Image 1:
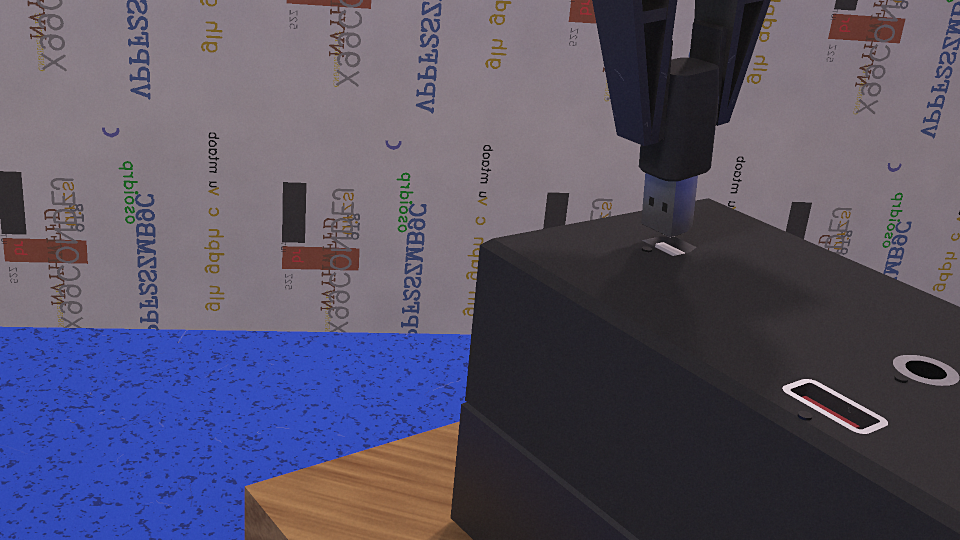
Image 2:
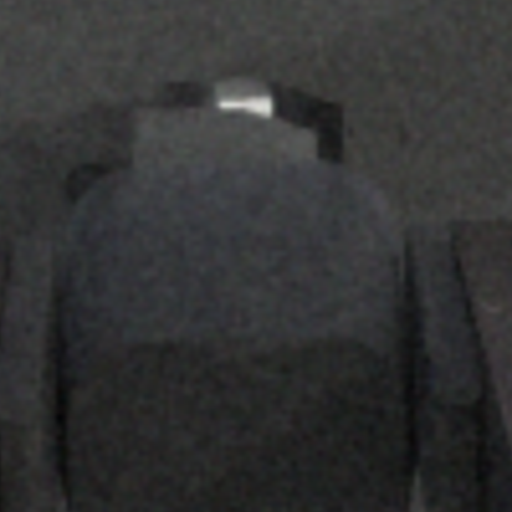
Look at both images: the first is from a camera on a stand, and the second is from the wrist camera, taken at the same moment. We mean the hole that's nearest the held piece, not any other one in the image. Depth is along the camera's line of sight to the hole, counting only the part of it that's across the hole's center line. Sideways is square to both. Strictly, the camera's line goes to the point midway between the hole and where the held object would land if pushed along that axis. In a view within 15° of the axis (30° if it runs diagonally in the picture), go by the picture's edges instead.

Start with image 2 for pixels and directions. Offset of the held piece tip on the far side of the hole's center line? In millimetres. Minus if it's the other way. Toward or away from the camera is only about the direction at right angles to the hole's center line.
-0.7
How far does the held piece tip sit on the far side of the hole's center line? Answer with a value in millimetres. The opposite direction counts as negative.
-0.7
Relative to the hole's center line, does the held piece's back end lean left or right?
left
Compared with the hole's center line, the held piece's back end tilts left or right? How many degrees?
left, 5°
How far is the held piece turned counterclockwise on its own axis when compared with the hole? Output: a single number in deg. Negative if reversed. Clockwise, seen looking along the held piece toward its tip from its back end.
+1
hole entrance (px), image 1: [671, 244]
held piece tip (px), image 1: [668, 226]
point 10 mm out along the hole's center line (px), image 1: [679, 197]
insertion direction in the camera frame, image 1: [-0.09, 0.91, 0.39]
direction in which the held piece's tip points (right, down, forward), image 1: [-0.01, 0.89, 0.45]
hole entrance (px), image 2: [249, 179]
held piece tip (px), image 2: [228, 199]
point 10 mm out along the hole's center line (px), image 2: [278, 247]
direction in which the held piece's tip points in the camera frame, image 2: [-0.02, -0.29, 0.96]
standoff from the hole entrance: 3.9 mm
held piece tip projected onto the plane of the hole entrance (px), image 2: [218, 173]
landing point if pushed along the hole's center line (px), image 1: [665, 245]
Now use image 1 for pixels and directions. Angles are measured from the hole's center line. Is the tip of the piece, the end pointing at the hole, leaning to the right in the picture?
Yes
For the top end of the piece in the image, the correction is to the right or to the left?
right
